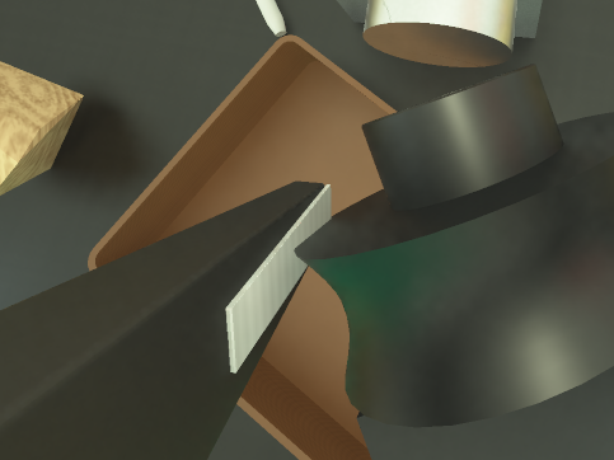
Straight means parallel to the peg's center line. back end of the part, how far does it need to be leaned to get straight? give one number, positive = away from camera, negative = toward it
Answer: -11°
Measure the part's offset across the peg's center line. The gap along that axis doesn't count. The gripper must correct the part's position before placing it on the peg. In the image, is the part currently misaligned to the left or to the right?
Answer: To the right
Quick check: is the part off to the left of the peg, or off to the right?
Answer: It's off to the right.
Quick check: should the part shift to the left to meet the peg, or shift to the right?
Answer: It should shift to the left.
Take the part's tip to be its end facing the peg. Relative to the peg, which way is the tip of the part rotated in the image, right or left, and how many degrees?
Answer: Left, 27 degrees
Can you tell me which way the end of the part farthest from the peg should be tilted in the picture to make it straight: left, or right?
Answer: Left
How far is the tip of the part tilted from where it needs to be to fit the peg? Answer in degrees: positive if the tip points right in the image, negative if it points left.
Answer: -27°
